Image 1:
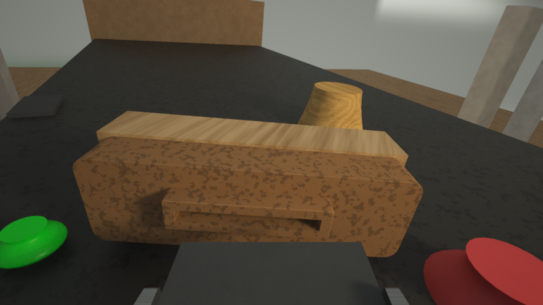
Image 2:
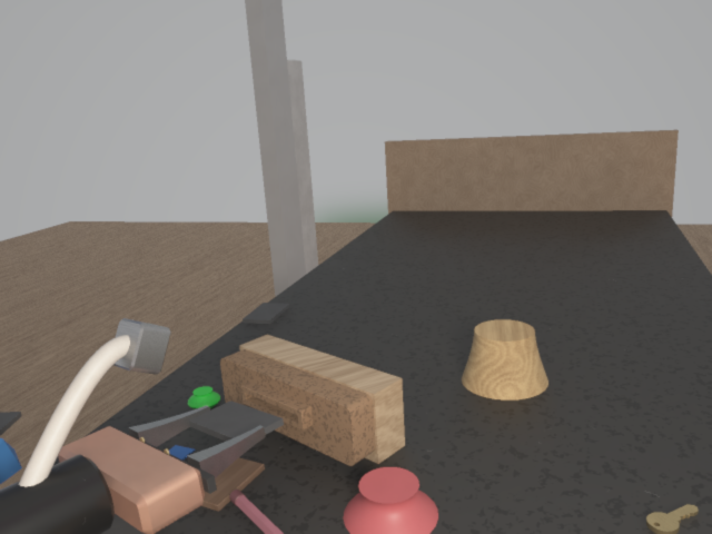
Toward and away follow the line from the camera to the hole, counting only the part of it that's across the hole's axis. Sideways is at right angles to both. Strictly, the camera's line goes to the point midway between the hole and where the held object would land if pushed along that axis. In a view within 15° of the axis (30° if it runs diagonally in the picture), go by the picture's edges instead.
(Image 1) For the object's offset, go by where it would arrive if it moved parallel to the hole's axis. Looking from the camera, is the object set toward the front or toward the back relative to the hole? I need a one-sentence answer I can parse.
It is set toward the front.
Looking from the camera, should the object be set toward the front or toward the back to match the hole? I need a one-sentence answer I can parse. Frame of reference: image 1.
It should be set toward the back.
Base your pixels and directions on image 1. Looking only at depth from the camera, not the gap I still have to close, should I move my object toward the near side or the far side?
Toward the far side.
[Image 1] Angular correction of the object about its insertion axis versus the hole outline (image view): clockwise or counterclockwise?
clockwise
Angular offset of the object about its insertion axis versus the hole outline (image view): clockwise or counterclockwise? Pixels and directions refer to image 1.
counterclockwise
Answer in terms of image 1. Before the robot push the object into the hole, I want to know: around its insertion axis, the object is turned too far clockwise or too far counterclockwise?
Too far counterclockwise
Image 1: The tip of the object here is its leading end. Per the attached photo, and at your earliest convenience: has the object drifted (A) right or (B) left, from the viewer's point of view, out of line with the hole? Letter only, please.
A
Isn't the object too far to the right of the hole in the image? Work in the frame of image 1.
Yes
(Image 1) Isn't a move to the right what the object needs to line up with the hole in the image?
No
